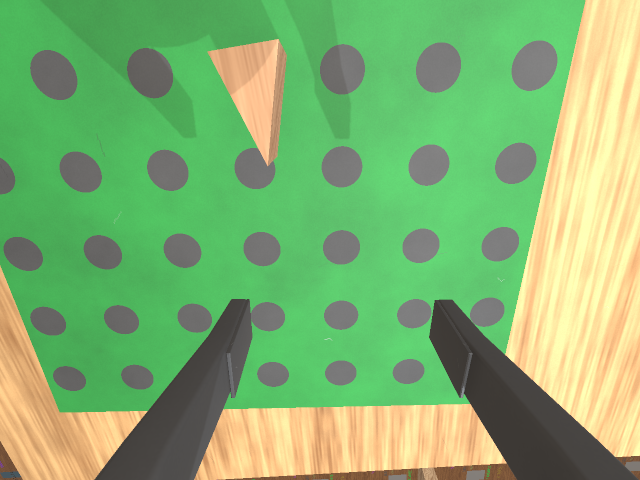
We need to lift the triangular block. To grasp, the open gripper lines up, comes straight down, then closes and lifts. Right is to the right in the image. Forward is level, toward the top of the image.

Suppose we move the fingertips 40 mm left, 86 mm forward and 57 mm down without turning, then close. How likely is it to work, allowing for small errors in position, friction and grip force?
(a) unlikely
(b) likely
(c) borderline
a

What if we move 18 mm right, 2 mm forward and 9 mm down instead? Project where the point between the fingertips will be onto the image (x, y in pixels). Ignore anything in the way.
(383, 300)

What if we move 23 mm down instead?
(338, 289)

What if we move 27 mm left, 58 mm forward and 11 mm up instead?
(258, 172)

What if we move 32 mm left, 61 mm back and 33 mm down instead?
(276, 377)

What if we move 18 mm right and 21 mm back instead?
(383, 361)

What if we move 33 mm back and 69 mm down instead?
(332, 298)

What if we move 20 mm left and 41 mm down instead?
(295, 271)

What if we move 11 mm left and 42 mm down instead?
(314, 270)
